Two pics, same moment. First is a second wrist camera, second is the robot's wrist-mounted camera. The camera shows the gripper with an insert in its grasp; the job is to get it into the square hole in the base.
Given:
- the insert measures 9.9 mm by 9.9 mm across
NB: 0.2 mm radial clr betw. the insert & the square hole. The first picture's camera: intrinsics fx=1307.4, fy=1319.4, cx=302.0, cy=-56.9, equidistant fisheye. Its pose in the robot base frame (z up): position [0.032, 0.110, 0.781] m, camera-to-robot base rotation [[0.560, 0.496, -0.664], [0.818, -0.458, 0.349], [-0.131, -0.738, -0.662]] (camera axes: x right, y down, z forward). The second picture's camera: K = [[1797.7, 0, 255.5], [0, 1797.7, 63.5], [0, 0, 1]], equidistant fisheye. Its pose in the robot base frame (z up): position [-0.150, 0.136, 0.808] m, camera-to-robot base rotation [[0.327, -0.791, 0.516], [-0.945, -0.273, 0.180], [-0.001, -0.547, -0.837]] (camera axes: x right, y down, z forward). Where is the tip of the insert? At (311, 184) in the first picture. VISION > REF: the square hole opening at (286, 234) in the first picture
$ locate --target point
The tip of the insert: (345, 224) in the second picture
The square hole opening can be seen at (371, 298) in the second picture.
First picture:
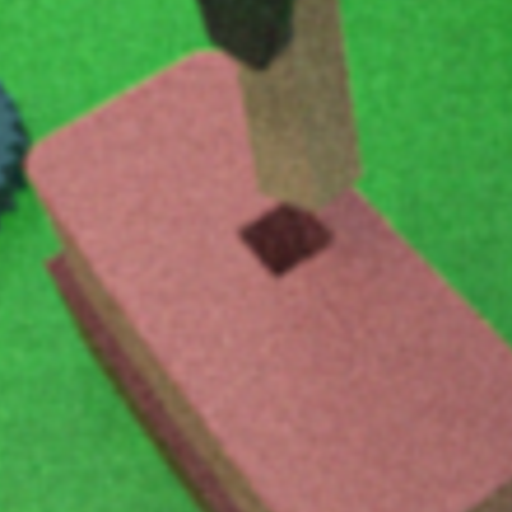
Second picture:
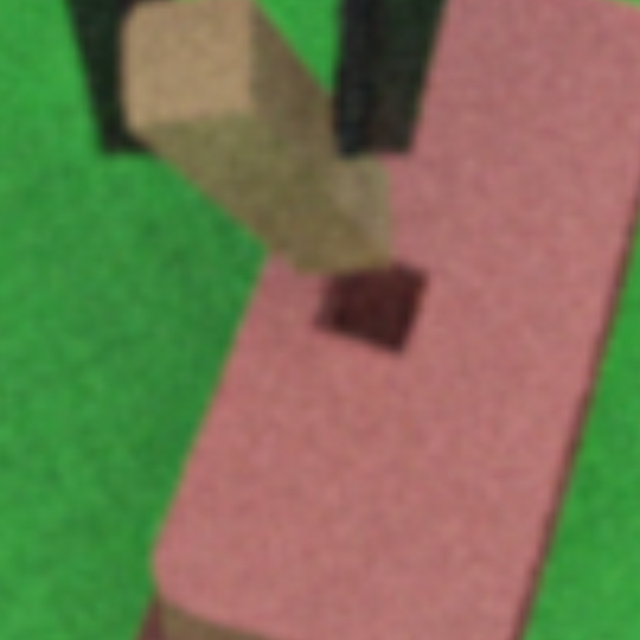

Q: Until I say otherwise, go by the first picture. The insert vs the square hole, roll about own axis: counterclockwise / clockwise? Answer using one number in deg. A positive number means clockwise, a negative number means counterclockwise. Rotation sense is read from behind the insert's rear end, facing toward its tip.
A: -19
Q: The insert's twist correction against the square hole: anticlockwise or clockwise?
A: The twist correction is clockwise.
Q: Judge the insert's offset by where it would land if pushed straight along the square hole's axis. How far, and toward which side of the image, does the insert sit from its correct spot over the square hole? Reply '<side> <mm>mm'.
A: right 4.7mm
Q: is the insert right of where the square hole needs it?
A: yes
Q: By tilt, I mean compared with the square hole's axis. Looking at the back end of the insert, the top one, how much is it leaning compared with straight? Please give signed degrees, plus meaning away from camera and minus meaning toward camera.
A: +21°
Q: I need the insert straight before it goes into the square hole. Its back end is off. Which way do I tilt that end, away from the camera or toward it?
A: Toward the camera.
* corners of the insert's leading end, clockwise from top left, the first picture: (258, 193), (305, 158), (363, 175), (316, 212)
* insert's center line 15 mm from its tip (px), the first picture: (294, 83)
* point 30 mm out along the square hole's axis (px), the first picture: (251, 90)
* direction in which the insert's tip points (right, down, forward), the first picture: [0.14, 0.92, 0.36]
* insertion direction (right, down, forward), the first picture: [0.13, 0.74, 0.66]
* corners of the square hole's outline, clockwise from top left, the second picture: (340, 244), (431, 271), (403, 354), (310, 326)
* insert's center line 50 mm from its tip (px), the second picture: (197, 67)
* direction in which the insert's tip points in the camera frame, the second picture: [0.27, 0.32, 0.90]
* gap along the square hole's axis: 10.2 mm
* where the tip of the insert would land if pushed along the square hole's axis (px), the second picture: (341, 269)
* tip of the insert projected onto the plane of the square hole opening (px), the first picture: (320, 229)
